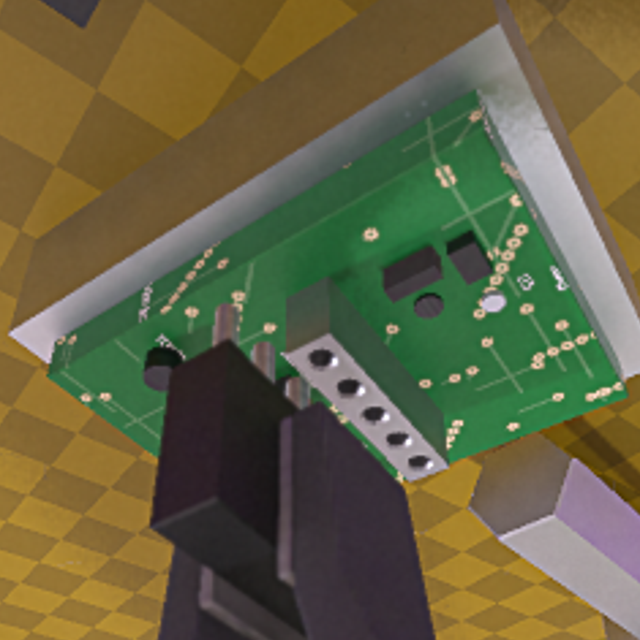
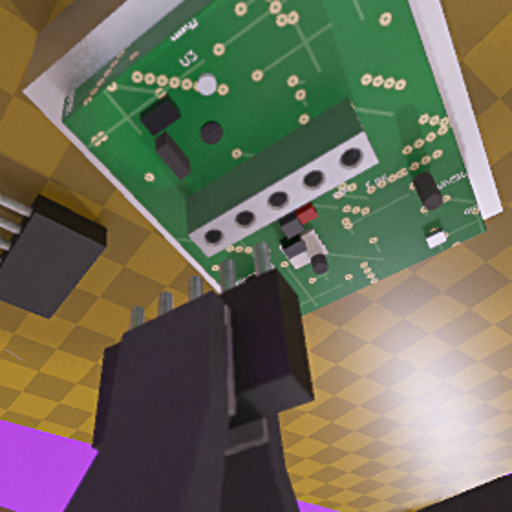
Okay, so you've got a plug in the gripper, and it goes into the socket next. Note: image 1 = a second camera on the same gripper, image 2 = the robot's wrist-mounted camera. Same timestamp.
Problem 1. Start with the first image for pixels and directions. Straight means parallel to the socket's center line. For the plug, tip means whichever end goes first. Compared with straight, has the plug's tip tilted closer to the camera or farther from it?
Farther from the camera.

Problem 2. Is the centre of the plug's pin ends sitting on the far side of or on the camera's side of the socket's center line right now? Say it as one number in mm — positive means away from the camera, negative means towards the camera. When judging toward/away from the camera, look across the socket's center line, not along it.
-18.4

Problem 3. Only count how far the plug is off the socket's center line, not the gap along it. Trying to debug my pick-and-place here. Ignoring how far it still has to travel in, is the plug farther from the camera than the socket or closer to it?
Closer
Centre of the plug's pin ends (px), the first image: (297, 385)
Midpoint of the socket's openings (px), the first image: (374, 415)
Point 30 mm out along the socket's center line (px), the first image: (383, 572)
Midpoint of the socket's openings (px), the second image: (278, 200)
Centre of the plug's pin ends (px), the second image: (195, 281)
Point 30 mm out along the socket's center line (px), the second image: (304, 307)
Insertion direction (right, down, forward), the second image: [-0.05, -0.80, 0.60]
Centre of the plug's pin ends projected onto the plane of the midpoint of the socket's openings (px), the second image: (192, 251)
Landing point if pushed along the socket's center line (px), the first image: (297, 338)

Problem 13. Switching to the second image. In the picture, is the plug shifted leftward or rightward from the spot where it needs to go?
It's shifted leftward.
